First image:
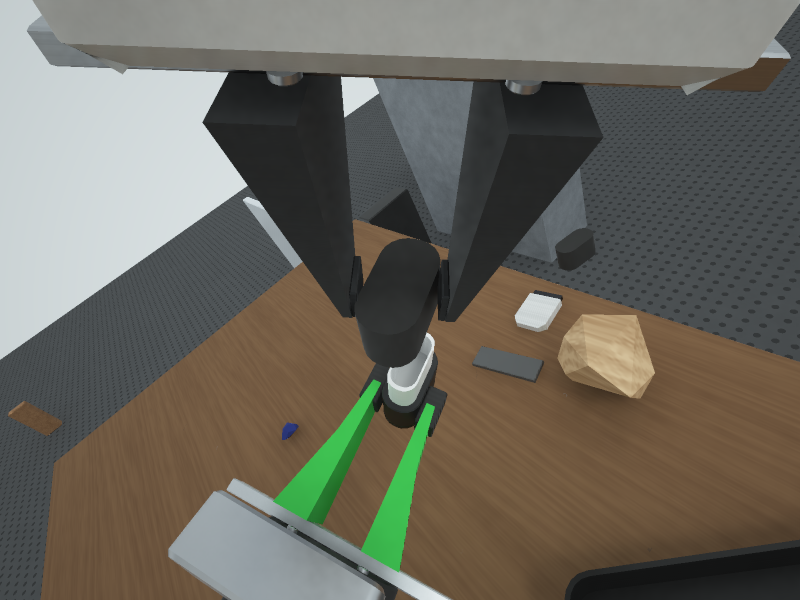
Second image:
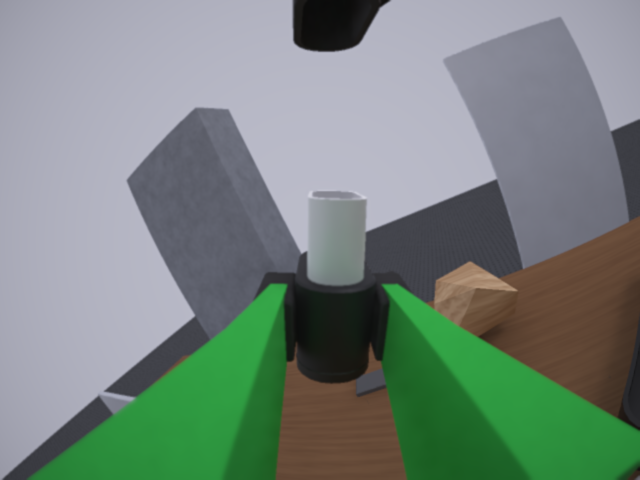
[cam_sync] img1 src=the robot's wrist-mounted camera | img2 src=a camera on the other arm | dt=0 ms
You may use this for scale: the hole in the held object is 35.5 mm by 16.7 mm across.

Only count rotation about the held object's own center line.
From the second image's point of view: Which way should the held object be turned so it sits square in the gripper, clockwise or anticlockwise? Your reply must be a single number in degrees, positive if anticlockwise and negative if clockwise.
-18
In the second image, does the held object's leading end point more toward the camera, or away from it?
toward
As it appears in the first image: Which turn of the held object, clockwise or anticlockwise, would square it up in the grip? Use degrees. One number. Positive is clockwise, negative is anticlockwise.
-18
